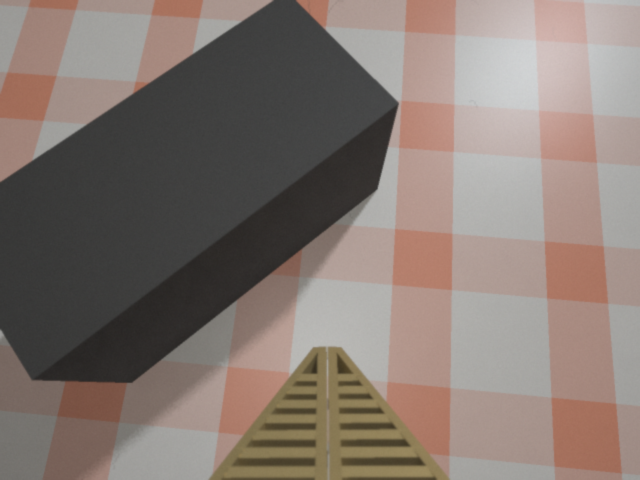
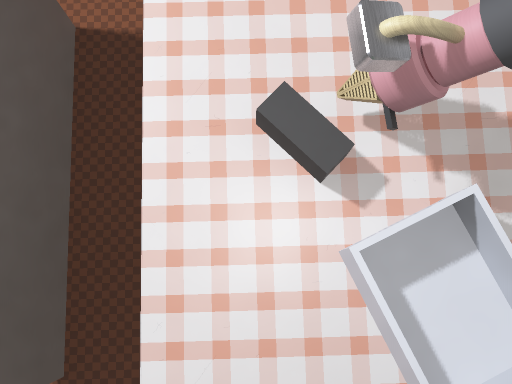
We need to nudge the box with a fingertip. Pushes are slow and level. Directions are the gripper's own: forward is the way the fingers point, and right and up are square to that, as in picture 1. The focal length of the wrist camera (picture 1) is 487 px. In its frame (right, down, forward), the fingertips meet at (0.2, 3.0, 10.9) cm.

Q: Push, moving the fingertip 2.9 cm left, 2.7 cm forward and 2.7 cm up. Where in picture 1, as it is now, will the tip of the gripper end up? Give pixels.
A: (208, 215)

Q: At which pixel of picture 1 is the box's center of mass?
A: (202, 203)

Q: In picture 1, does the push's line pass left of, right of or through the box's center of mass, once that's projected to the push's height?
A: Through it

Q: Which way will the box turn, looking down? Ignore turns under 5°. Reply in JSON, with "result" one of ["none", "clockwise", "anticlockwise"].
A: {"result": "none"}

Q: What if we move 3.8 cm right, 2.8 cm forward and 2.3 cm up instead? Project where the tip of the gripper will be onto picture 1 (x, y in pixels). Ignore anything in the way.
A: (480, 223)

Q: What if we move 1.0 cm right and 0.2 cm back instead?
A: (374, 379)

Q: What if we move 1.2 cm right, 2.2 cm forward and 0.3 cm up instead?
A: (372, 304)

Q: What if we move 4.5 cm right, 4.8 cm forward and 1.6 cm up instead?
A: (480, 216)
